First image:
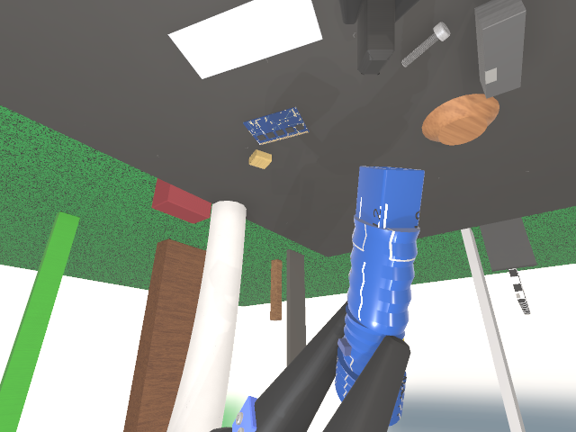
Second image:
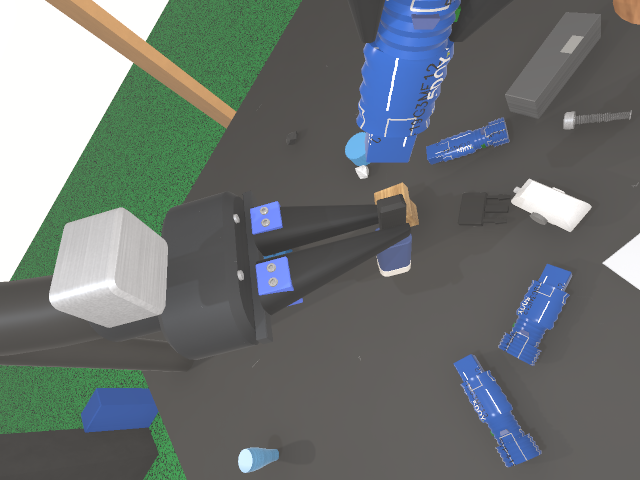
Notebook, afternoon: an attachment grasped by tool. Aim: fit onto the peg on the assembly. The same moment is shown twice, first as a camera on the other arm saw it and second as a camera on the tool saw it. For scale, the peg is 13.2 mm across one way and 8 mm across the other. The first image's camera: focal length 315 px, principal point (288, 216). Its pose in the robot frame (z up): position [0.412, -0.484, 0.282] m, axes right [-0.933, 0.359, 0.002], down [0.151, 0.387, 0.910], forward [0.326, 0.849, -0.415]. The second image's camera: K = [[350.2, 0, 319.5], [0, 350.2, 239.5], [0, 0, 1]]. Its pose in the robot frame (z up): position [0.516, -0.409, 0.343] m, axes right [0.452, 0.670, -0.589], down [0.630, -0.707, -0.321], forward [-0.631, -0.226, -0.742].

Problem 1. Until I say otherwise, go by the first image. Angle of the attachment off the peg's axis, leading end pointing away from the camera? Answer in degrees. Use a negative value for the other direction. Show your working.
If it were straight, the attachment would be seen about 82° from end-on
It's seen about 92° from end-on
Its rear end leans 92 - 82 = 10° further from the camera, so its leading end points nearer to the camera
Answer: -10
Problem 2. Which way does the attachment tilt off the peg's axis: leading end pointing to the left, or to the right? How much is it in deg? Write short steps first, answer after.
Leading end at (390, 167)
50 mm back along its center line: (374, 319)
If it were straight, that would be at (389, 333)
The difference has a component of 15.1 px to the left
At about 3.3 px/mm, that's 15.1 / 3.3 = 4.6 mm
Its rear end leans asin(4.6 / 50) = 5° that way, so its leading end points to the right
Answer: 5 degrees right
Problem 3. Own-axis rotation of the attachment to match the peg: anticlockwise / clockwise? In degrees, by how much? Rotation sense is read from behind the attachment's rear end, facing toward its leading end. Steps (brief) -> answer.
Across its leading end, its midline runs from (370, 167) to (408, 168)
Matched to the peg, that would run from (369, 167) to (410, 168)
So it's rolled about 11° clockwise
Answer: 11 degrees anticlockwise
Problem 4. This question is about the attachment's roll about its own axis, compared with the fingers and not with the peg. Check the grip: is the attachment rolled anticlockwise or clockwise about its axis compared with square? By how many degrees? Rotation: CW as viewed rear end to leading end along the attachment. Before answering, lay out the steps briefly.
Across its leading end, its midline runs from (370, 167) to (408, 168)
Square in the fingers, that would run from (370, 167) to (408, 168)
So it's rolled about 0°
Answer: 0 degrees
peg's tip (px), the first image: (374, 67)
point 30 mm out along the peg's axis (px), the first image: (374, 167)
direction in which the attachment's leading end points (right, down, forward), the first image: [0.04, -0.98, -0.19]
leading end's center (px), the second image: (386, 151)
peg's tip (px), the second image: (391, 200)
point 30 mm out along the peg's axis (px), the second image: (389, 159)
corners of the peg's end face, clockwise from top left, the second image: (378, 199), (400, 193), (404, 202), (381, 208)
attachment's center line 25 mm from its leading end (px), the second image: (397, 102)
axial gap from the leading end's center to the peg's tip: 30.1 mm
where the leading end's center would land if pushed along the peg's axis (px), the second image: (388, 193)
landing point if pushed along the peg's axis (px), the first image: (390, 67)
